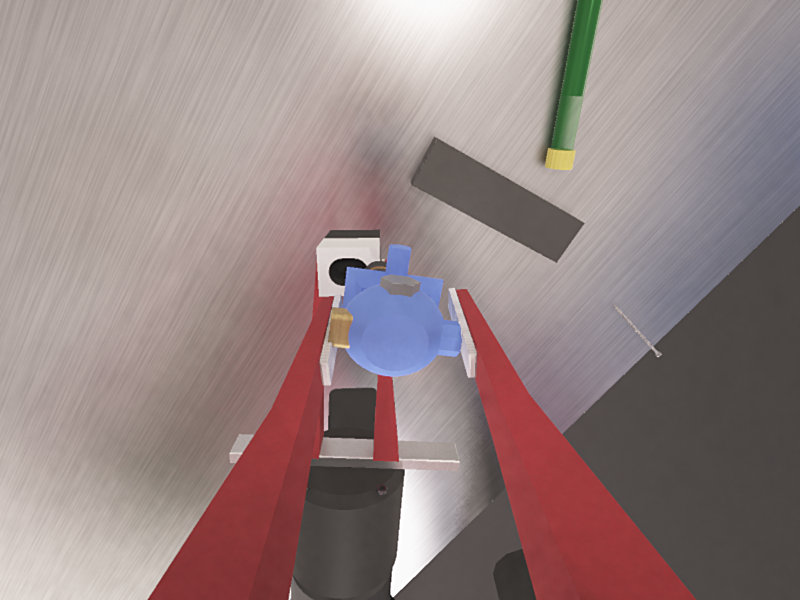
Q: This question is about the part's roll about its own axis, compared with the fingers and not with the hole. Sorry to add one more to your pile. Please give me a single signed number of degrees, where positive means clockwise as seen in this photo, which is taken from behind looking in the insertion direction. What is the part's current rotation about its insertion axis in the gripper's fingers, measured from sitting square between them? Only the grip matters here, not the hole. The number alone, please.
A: 11

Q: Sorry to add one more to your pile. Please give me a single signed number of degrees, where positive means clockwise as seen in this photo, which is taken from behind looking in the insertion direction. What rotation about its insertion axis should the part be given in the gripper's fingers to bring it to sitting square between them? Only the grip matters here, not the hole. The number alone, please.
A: -11

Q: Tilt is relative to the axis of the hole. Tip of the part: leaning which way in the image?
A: Left

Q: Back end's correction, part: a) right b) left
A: b

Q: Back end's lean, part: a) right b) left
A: a

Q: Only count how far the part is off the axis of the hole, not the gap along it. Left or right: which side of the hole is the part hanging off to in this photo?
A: right

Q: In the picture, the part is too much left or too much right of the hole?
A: Too much right

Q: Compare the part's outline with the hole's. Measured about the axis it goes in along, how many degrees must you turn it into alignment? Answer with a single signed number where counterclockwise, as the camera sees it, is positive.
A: +9 degrees
